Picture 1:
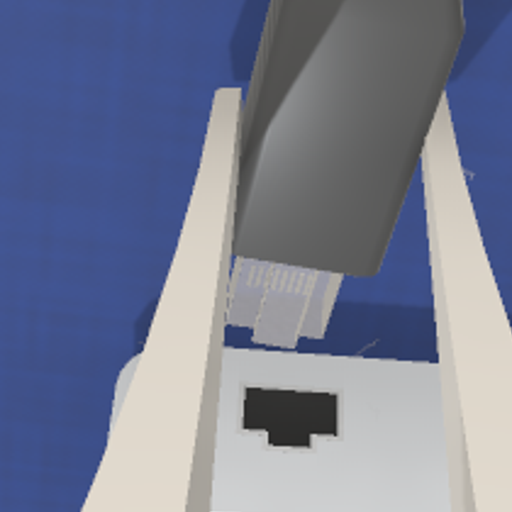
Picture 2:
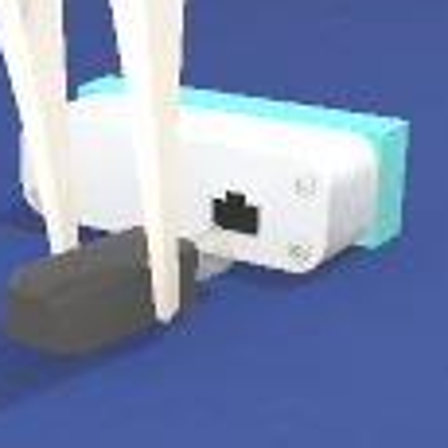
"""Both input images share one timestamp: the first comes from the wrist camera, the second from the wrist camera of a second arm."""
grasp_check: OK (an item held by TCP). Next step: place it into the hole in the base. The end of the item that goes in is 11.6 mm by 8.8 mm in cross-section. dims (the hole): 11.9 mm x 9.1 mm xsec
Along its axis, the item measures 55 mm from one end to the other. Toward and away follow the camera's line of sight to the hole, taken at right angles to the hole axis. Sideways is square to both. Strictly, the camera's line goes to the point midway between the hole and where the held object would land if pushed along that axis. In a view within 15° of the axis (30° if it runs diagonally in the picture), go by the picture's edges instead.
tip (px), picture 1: (274, 312)
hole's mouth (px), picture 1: (290, 411)
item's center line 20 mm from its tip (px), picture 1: (310, 193)
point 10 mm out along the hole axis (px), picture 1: (297, 358)
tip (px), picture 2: (210, 247)
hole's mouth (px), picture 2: (235, 216)
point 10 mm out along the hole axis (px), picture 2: (211, 229)
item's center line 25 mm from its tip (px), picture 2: (133, 277)
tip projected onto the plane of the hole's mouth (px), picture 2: (247, 226)
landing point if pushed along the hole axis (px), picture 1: (265, 399)

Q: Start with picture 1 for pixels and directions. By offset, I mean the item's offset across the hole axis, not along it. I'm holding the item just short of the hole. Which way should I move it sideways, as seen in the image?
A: Right.

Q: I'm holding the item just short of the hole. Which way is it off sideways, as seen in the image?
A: Left.

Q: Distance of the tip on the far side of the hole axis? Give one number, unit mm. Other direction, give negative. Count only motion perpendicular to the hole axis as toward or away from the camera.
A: 1

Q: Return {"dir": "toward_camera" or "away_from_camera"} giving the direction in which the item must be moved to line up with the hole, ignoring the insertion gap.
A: {"dir": "toward_camera"}

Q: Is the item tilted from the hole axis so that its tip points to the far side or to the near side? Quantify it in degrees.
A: 0°

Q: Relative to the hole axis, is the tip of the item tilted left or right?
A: left

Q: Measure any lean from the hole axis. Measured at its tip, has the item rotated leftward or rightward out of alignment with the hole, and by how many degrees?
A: Leftward, 7°
